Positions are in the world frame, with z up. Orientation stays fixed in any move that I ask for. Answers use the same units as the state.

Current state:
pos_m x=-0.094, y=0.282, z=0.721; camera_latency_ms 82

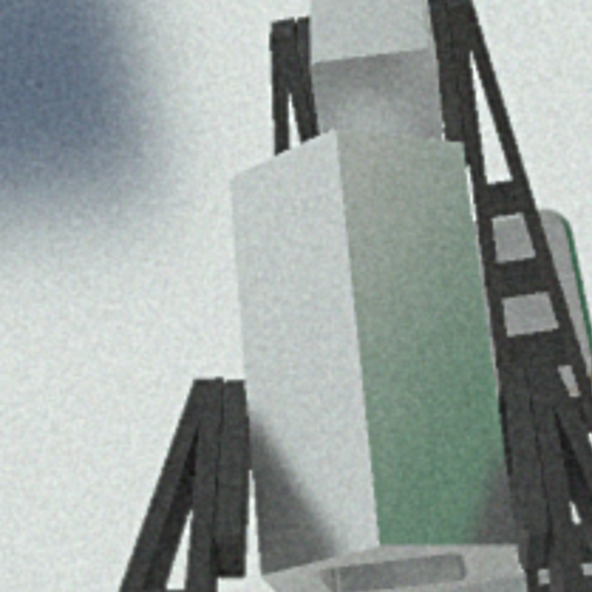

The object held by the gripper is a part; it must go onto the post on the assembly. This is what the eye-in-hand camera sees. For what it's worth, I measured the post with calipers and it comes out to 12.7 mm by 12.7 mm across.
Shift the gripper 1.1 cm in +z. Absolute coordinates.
x=-0.094, y=0.282, z=0.732
